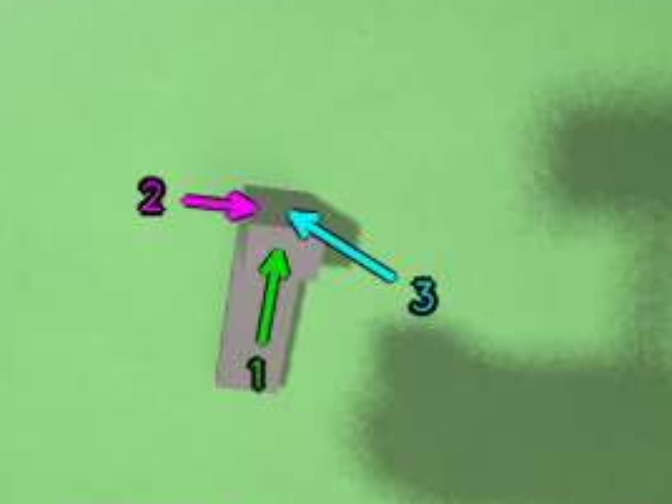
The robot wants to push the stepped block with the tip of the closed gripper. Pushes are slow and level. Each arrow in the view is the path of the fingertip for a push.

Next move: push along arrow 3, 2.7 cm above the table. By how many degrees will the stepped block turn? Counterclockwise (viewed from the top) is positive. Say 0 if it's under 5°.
33
